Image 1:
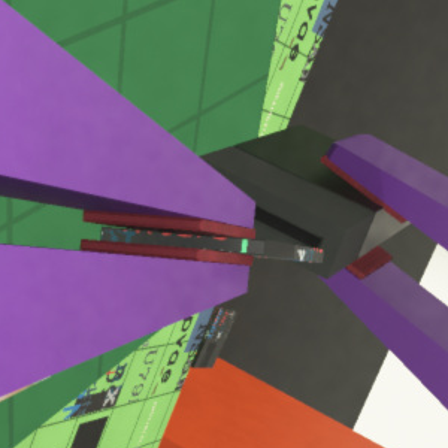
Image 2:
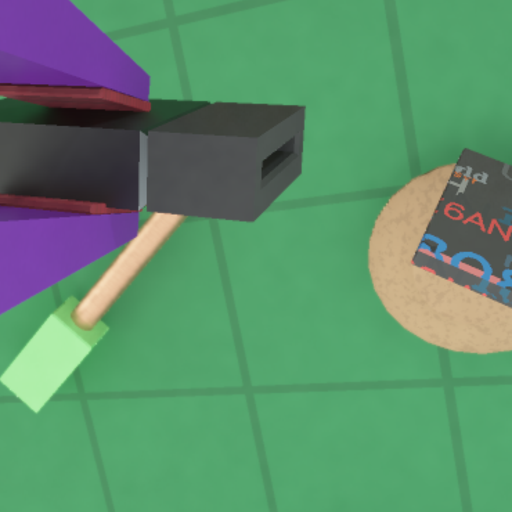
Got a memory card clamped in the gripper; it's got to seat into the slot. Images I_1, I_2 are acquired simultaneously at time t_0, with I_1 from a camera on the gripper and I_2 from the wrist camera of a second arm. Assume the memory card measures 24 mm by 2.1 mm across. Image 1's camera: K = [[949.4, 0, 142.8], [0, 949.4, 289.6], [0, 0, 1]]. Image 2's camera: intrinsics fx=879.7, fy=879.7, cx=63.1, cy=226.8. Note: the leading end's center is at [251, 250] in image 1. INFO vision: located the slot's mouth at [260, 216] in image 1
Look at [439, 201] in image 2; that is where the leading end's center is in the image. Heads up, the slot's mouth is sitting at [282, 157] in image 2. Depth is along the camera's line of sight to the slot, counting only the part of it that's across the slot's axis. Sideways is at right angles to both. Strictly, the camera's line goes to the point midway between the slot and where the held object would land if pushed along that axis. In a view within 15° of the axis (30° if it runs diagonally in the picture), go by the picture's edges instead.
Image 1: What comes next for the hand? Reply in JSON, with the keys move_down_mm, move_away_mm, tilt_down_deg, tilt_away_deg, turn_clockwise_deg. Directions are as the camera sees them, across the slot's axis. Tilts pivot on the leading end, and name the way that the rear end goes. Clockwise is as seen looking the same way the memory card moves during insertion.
{"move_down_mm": -4.6, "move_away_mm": 7.1, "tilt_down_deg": 11, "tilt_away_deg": 16, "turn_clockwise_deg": 21}
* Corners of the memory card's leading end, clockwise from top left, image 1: [184, 238], [324, 249], [322, 263], [183, 250]
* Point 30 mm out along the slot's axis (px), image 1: [177, 255]
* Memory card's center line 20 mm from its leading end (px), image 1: [210, 244]
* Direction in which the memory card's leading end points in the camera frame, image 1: [0.41, 0.00, 0.91]
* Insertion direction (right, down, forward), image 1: [0.54, -0.27, 0.79]
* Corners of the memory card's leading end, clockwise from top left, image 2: [464, 147], [417, 250], [410, 263], [457, 160]
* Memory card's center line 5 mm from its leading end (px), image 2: [480, 218]
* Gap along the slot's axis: 20 mm
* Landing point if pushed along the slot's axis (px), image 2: [268, 187]
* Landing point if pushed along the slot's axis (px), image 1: [302, 223]
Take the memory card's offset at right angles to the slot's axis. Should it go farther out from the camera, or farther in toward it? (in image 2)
Farther out from the camera, 7 mm.
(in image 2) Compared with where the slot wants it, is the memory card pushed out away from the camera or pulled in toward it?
Pulled in
